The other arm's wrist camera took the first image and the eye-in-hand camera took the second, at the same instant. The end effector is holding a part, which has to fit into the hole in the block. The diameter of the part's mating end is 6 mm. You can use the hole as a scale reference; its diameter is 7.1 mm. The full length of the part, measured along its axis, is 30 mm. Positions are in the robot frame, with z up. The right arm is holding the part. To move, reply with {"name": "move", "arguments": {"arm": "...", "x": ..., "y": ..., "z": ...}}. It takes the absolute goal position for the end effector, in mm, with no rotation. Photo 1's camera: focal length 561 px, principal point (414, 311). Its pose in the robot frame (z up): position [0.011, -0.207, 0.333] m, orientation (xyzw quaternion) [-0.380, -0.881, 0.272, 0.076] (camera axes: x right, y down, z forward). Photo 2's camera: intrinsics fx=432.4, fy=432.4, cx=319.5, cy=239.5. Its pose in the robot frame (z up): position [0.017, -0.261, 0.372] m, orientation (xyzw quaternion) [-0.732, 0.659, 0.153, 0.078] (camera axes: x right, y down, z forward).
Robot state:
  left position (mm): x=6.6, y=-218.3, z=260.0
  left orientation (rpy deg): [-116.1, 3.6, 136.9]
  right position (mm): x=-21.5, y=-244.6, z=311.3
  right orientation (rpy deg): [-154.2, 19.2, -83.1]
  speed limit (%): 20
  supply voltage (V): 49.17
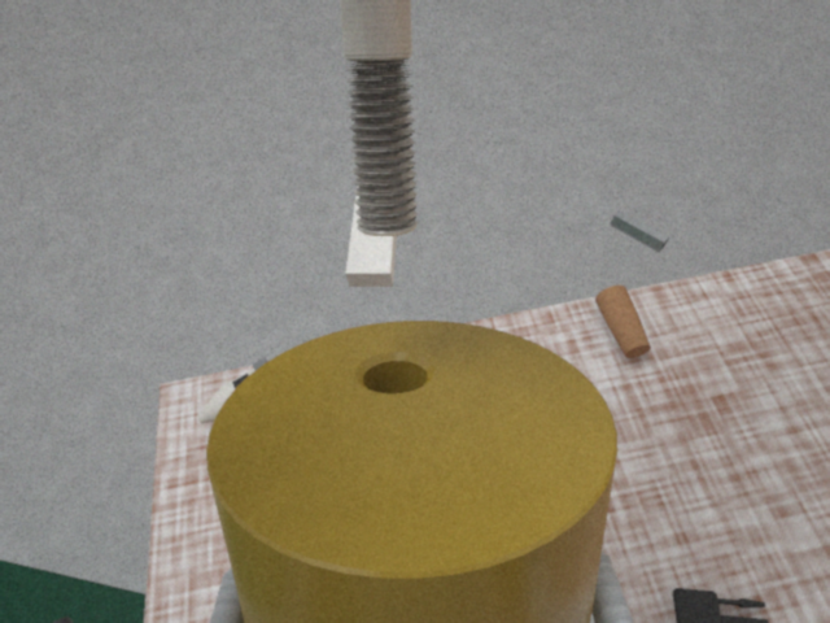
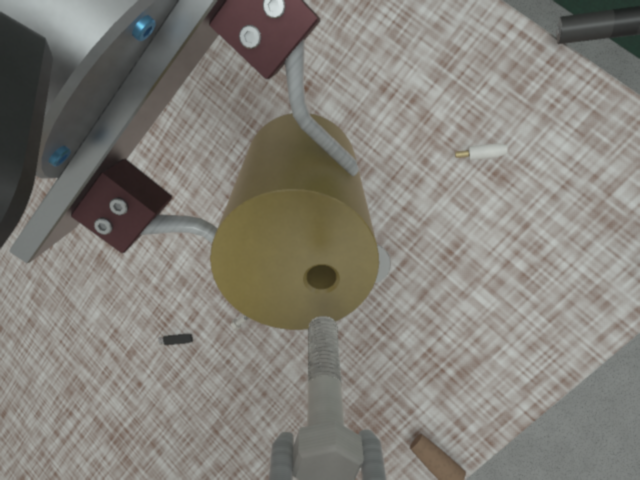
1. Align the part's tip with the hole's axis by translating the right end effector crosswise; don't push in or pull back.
{"name": "move", "arguments": {"arm": "right", "x": -21.5, "y": -244.6, "z": 311.3}}
